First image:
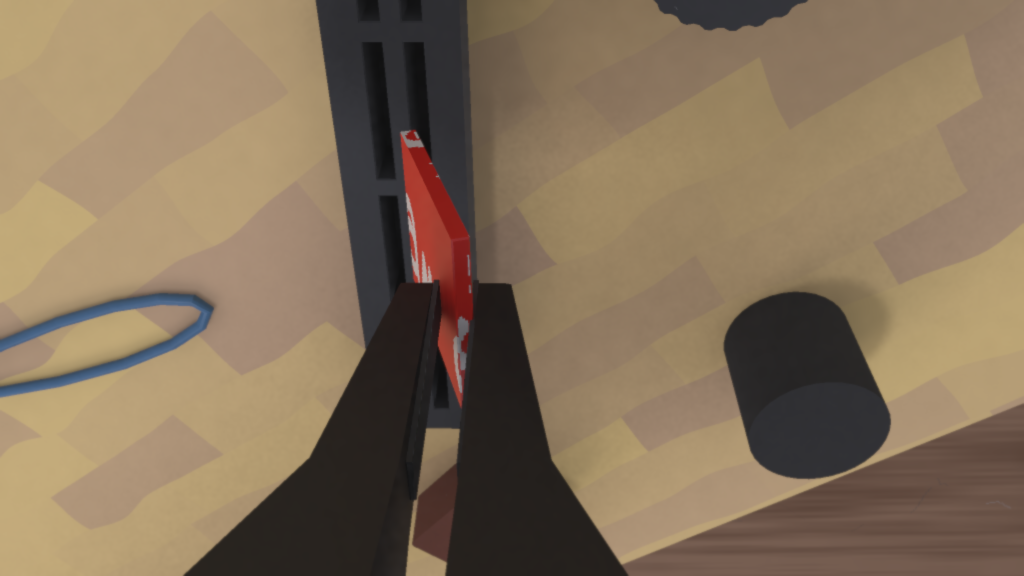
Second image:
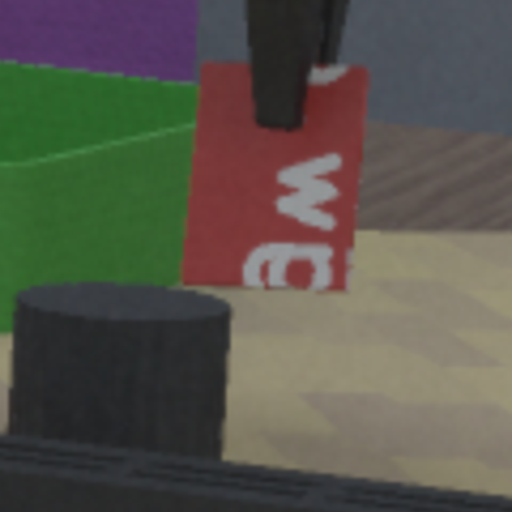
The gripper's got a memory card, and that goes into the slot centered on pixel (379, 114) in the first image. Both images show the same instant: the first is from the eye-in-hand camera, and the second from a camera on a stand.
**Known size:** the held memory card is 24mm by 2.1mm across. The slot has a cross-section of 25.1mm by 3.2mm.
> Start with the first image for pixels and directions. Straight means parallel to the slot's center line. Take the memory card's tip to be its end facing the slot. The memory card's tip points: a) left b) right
a

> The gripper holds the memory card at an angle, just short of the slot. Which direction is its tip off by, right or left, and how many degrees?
Left, 15 degrees

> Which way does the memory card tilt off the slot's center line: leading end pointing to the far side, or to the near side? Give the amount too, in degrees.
far side, 10°

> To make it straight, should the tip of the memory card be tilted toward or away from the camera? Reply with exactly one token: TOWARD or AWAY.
TOWARD

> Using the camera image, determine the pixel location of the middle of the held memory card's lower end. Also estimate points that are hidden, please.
(414, 207)

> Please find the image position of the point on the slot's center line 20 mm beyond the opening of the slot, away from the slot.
(360, 173)

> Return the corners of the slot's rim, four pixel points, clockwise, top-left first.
(361, 42), (382, 42), (395, 179), (377, 179)

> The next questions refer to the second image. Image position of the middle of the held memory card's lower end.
(264, 288)

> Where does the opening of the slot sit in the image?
(217, 483)

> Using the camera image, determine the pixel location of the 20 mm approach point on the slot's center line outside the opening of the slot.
(226, 342)

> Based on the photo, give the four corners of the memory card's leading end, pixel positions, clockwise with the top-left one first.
(180, 283), (344, 290), (349, 292), (185, 286)

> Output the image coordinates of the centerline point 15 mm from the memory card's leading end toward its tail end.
(274, 183)

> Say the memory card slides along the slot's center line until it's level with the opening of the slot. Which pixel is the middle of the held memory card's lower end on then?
(252, 473)

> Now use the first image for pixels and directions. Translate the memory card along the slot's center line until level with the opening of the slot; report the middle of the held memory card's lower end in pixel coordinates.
(431, 125)

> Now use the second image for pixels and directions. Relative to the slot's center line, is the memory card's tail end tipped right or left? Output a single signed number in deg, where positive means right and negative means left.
2

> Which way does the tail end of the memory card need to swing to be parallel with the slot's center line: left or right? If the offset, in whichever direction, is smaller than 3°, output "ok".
ok

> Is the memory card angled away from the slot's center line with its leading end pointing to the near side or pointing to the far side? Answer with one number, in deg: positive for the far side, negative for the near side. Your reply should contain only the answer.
-18

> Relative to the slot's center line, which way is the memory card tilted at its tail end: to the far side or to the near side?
far side
